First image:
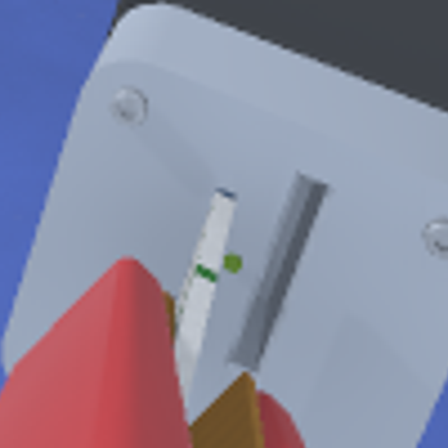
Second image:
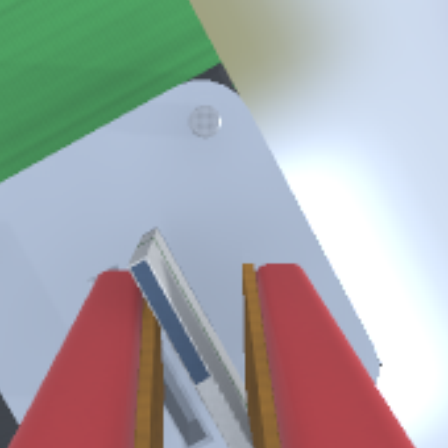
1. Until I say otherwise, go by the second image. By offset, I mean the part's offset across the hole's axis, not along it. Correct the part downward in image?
Yes

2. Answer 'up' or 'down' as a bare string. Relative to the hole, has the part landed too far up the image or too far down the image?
up

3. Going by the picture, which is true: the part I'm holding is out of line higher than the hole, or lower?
higher

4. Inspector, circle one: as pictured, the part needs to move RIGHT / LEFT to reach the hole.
Left

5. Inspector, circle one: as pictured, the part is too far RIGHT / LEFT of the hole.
Right

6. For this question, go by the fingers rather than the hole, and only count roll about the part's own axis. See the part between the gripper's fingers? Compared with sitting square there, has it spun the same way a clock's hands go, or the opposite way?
It has spun the opposite way to a clock's hands, by 26°.

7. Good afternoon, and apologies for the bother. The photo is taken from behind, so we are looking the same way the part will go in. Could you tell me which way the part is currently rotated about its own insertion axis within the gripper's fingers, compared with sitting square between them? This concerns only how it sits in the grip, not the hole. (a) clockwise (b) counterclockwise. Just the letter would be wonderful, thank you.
b

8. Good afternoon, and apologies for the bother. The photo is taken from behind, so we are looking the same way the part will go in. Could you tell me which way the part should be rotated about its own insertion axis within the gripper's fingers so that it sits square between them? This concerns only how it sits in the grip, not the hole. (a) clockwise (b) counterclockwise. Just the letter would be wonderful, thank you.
a
